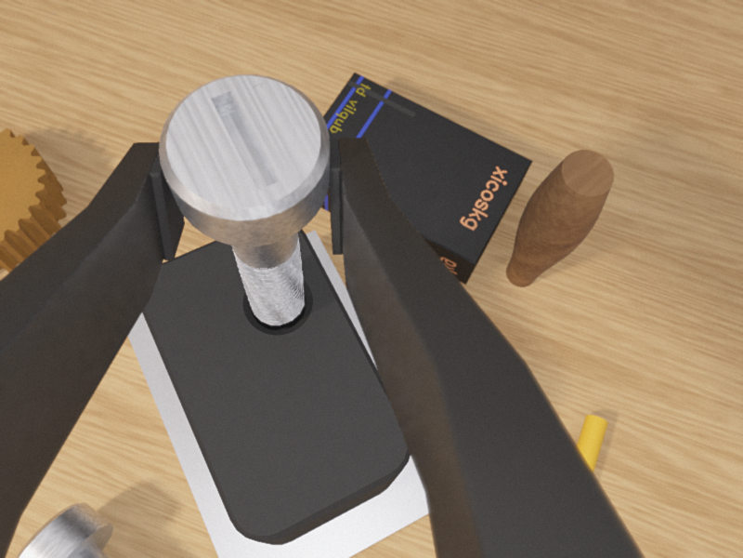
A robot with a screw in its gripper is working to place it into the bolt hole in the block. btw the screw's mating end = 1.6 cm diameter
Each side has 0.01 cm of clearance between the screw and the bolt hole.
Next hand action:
It's lined up and straight, so slide it straight in.
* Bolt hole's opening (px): (278, 301)
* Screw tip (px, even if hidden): (277, 300)
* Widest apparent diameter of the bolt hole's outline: 56 px
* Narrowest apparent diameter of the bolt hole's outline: 52 px
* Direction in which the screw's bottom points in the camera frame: [-0.05, 0.36, 0.93]
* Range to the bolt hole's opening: 20.8 cm
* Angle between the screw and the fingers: 54°
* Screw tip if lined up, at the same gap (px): (277, 300)
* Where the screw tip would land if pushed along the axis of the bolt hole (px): (277, 301)
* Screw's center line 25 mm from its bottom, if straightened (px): (270, 267)
